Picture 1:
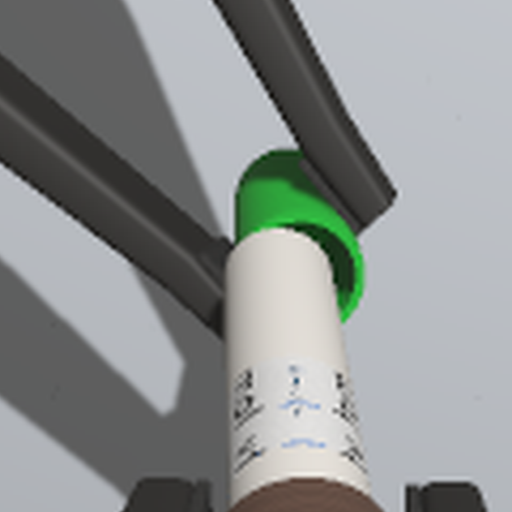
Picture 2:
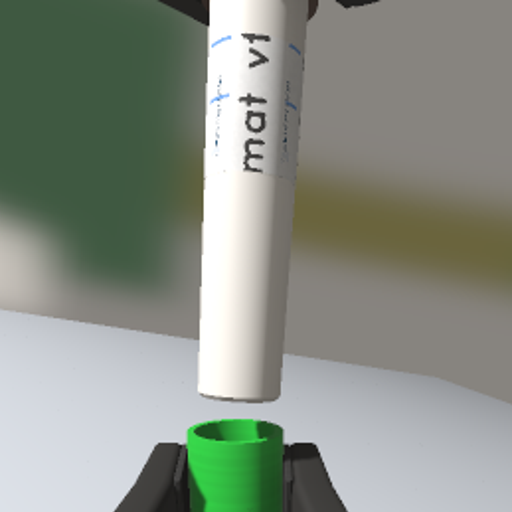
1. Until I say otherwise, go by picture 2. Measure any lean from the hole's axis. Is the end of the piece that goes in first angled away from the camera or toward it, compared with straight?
toward

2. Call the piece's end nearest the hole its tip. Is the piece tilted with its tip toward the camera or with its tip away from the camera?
It's tilted 4.1° with its tip toward the camera.

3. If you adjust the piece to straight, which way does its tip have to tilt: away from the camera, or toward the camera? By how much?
Away from the camera, 4.1 degrees

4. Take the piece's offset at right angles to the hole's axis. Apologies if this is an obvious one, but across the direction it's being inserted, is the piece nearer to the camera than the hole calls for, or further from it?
nearer

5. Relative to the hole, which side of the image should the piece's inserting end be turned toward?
Right

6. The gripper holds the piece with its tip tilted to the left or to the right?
The tip is tilted to the left.

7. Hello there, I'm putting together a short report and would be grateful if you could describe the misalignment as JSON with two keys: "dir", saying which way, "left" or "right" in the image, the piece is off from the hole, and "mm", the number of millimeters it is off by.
{"dir": "right", "mm": 1.0}
